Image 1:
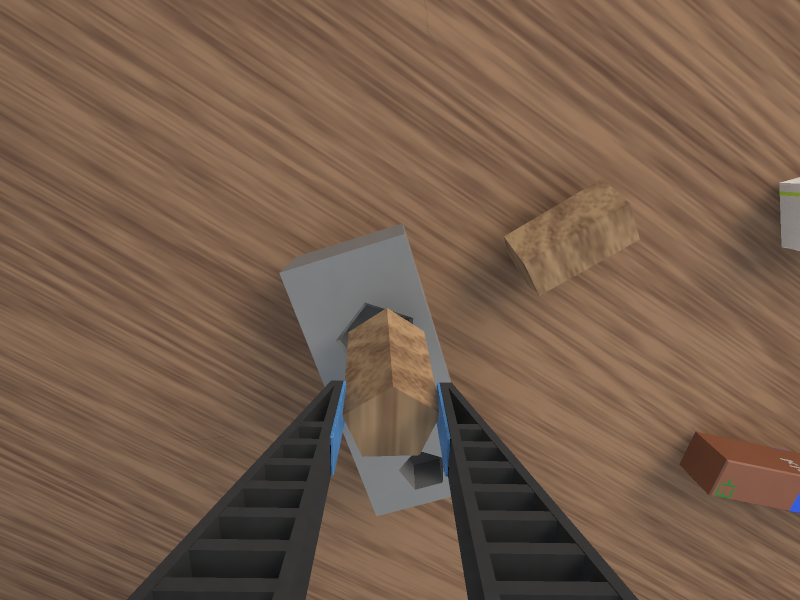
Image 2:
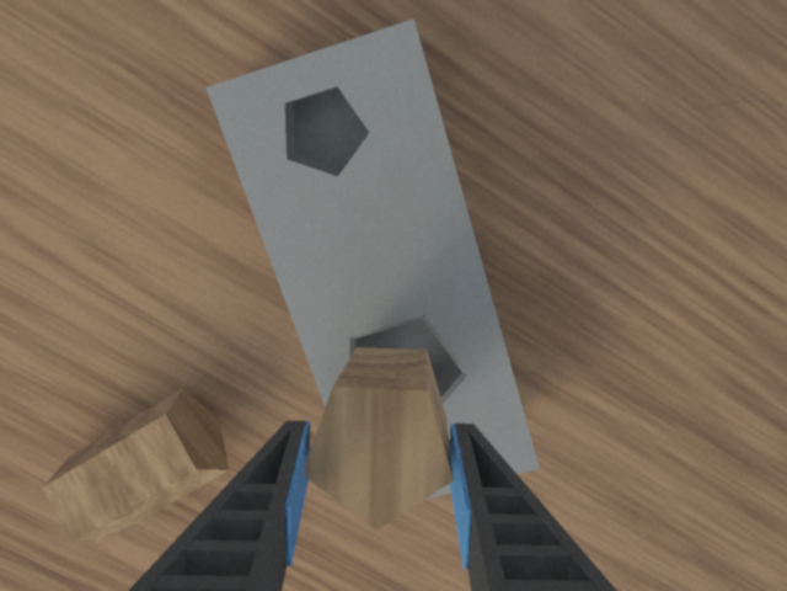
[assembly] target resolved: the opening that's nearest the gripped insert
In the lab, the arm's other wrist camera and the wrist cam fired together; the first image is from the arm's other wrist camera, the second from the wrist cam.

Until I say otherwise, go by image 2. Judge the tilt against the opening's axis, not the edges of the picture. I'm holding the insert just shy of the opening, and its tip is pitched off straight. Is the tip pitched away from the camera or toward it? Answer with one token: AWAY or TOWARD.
AWAY
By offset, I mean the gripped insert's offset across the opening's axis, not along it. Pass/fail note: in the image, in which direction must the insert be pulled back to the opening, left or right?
Right
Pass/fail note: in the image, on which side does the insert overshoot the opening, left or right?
Left
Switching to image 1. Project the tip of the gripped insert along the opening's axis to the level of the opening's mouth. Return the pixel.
(386, 334)
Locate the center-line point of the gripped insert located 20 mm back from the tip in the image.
(388, 380)
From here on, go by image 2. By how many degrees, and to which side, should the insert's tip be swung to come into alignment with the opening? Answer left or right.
3 degrees, left
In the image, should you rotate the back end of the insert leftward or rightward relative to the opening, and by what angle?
Rightward, 3°
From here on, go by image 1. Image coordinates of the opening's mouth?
(378, 341)
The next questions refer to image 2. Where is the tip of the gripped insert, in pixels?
(390, 396)
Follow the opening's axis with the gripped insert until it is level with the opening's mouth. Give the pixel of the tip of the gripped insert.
(390, 383)
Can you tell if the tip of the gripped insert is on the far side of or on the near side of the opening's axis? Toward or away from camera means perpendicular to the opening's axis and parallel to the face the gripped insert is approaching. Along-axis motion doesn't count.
far side
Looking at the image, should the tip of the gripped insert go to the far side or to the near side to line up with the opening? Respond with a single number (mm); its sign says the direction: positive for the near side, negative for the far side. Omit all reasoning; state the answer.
2.3
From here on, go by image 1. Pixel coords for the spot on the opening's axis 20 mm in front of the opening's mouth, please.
(375, 366)
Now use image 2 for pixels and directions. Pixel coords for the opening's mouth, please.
(403, 373)
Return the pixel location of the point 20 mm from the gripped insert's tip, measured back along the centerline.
(384, 421)
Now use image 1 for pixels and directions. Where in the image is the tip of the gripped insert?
(386, 342)
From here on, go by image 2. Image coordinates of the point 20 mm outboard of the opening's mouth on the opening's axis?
(405, 414)
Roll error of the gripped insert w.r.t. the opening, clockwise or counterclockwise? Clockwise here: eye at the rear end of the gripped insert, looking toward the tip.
clockwise
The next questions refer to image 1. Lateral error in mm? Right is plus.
2.7 mm
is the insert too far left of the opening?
no
